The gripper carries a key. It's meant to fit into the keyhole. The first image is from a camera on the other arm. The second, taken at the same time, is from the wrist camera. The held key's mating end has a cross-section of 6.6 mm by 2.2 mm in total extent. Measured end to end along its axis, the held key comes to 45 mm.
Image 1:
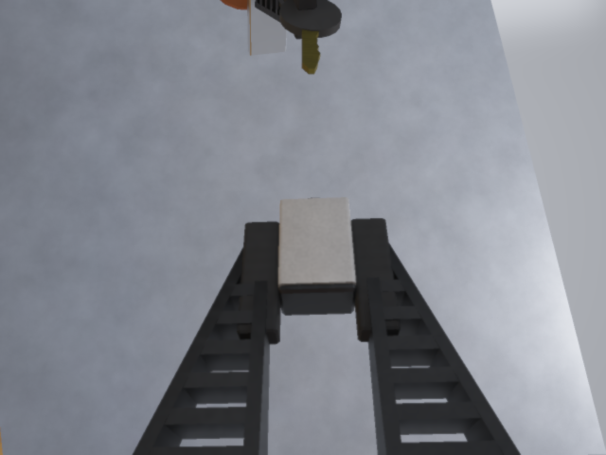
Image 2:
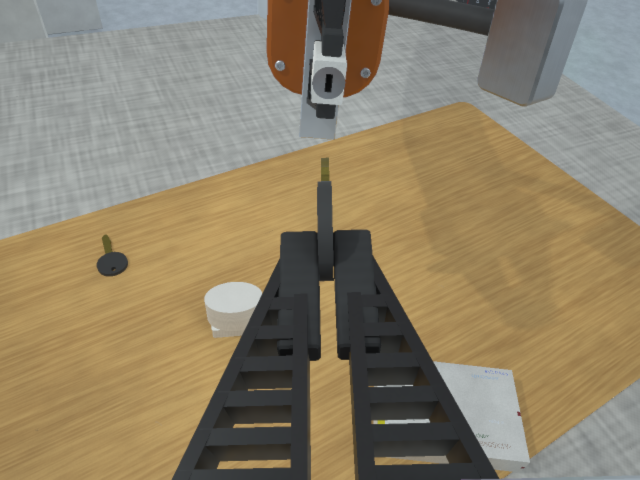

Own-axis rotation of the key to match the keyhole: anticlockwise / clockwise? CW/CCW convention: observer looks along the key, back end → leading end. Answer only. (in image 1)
Clockwise
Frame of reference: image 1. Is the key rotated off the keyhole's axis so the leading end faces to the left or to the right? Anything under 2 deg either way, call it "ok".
ok
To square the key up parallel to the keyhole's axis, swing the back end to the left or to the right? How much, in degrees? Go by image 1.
0.6 deg left
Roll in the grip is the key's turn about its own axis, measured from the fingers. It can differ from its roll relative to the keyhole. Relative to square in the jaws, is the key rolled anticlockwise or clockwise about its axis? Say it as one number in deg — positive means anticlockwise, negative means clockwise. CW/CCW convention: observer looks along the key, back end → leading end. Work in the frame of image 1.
0.0
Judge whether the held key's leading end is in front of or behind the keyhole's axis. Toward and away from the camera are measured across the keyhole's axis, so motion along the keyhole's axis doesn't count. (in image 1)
Behind
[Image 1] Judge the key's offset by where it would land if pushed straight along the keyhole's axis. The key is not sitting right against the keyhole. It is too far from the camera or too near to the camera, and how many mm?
Too far from the camera, by 2 mm.
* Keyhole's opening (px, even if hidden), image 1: x=314, y=213
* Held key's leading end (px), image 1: x=311, y=71
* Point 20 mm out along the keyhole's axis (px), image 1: x=312, y=155
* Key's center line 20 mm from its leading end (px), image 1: x=311, y=36
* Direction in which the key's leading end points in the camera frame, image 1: [0.00, 0.81, -0.59]
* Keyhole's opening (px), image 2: x=328, y=83
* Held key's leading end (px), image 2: x=325, y=160
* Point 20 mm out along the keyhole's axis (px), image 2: x=330, y=105
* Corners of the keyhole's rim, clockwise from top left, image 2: x=326, y=73, x=333, y=74, x=331, y=92, x=324, y=92
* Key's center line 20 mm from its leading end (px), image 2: x=325, y=199
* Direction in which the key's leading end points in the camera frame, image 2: [0.00, -0.62, 0.79]
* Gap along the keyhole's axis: 60 mm
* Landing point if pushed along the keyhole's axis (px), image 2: x=322, y=81
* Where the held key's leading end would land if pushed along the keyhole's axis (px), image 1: x=316, y=219
